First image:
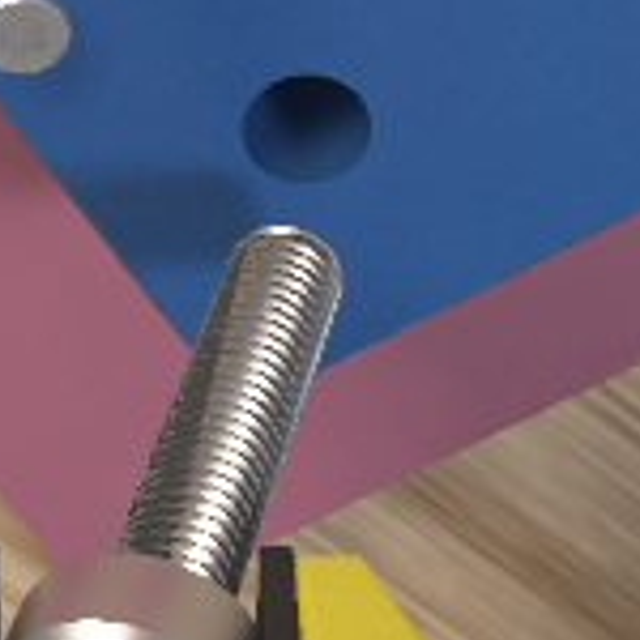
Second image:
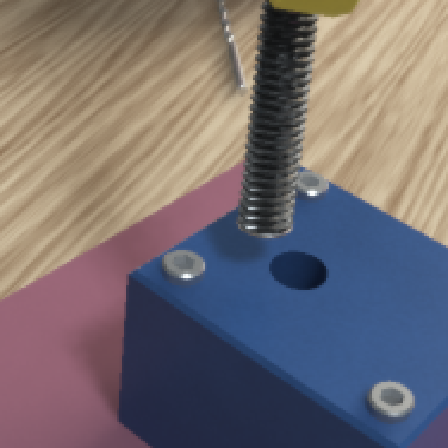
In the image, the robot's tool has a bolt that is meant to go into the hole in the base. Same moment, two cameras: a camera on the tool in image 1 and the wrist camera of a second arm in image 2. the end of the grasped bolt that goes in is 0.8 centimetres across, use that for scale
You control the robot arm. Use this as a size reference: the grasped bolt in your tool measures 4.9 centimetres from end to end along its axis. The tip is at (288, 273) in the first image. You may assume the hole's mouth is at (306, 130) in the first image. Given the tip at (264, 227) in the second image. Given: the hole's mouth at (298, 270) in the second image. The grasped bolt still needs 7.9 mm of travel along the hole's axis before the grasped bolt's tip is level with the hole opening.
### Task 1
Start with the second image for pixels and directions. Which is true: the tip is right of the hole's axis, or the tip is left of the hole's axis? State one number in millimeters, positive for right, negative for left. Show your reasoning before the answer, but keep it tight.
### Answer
Tip at (264, 227), hole at (298, 270)
Gap along the axis ≈ 7.9 mm
Pushed straight in, it lands at (257, 269)
Its miss has a component of 41.2 px left
Scale that way ≈ 6.9 px/mm
Offset = 41.2 / 6.9 = 6.0 mm
Final answer: -6.0
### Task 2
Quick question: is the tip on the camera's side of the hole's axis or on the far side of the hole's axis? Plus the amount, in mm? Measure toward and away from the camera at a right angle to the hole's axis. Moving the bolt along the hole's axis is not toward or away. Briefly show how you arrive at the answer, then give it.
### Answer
The second image: tip at (264, 227), hole at (298, 270)
The first image: tip at (288, 273), hole at (306, 130)
Let g be the gap along the axis, d the offset away from the second image's camera, and s the offset to the right in the second image
s ≈ -6.0 mm
In the second image it looks 5.0 mm out along the axis: 0.77 g + 0.64 d + 0.02 s = 5.0
In the first image it looks -1.6 mm across the axis (right is positive): -0.87 d + 0.49 s = -1.6
Solving: g = 7.9 mm, d = -1.5 mm
Final answer: Camera's side, 1.5 mm
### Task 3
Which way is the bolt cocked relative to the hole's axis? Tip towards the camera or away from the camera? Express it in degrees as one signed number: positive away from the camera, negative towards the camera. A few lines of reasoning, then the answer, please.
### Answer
If it were straight, the bolt would be seen about 52° from end-on
It's seen about 65° from end-on
Its back end leans 65 - 52 = 13° away from the camera, so its tip points towards the camera
Final answer: -13
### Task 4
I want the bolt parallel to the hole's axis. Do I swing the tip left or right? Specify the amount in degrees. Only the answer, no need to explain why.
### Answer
Left, 3 deg
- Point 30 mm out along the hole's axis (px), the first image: (319, 407)
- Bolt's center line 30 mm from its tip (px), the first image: (187, 538)
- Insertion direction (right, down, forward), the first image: [0.01, -0.65, 0.76]
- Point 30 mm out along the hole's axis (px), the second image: (333, 95)
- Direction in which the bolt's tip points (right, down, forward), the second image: [-0.08, 0.94, 0.33]
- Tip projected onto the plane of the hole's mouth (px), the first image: (285, 205)
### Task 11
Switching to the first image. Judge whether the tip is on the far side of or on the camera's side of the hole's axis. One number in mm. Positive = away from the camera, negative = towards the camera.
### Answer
+5.9
